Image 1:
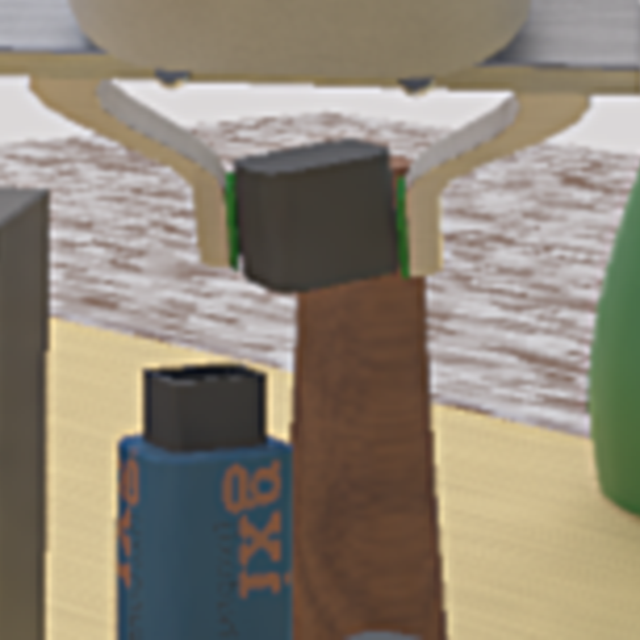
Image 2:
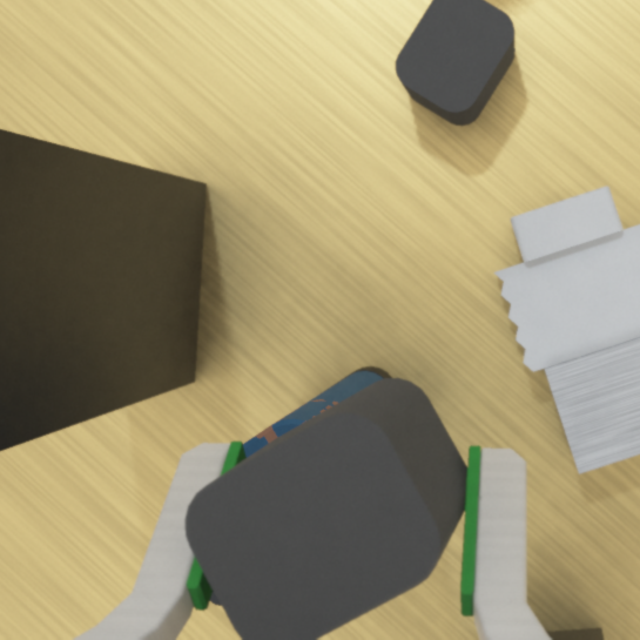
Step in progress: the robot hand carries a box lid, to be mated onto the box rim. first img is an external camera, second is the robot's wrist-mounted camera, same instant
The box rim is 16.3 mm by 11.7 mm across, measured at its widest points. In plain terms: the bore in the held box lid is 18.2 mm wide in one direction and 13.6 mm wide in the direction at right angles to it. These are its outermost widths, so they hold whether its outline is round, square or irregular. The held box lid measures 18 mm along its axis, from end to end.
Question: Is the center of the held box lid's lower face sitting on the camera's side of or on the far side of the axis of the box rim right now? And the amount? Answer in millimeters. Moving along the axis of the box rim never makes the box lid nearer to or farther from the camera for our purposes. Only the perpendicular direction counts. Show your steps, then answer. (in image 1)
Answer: Image 1: leading end at (323, 274), box rim at (205, 371)
Image 2: leading end at (364, 478), box rim at (246, 534)
Let g be the gap along the axis, d the offset away from image 1's camera, and s the offset to the right in image 1
s ≈ 17.6 mm
In image 1 it looks 14.3 mm out along the axis: 0.98 g + 0.19 d = 14.3
In image 2 it looks 4.6 mm across the axis (down is positive): -0.78 d + 0.63 s = 4.6
Solving: g = 13.0 mm, d = 8.3 mm
Answer: far side, 8.3 mm
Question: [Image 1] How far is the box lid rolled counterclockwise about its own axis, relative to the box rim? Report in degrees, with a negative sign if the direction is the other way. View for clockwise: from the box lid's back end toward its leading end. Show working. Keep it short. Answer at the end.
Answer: Across its leading end, its midline runs from (258, 288) to (387, 261)
Matched to the box rim, that would run from (260, 288) to (385, 260)
So it's rolled about 4° clockwise
Answer: -4
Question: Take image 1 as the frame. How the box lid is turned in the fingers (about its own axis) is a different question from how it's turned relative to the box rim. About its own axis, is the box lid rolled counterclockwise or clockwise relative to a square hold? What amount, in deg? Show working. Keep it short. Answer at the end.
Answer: Across its leading end, its midline runs from (258, 288) to (387, 261)
Square in the fingers, that would run from (252, 279) to (395, 269)
So it's rolled about 31° counterclockwise
Answer: counterclockwise, 31 degrees
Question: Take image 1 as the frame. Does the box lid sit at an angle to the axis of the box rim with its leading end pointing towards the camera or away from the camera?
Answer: away
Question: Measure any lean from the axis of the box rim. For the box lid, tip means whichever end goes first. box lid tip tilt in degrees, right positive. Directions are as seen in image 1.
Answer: 7
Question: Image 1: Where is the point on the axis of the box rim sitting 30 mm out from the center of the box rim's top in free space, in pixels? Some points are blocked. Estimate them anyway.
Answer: (206, 165)
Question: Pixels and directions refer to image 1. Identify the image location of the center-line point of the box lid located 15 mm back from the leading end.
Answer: (312, 174)
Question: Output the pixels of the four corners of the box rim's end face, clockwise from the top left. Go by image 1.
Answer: (138, 368), (235, 360), (272, 374), (174, 383)
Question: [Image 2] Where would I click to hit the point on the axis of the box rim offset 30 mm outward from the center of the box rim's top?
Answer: (150, 627)
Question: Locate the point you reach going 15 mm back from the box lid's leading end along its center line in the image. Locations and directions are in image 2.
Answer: (320, 524)
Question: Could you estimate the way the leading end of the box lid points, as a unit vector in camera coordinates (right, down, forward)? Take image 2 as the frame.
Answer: [0.14, -0.02, 0.99]
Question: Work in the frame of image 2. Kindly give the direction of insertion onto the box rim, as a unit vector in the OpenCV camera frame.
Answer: [0.03, 0.05, 1.00]
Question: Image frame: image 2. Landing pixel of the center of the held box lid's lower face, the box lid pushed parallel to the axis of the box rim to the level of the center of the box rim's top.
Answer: (381, 454)
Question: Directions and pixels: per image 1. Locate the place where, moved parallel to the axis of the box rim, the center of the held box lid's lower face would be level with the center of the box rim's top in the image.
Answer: (323, 363)
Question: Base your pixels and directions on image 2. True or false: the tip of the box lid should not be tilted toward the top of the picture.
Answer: True
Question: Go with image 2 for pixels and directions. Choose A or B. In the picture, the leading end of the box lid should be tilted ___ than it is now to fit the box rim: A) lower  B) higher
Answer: A
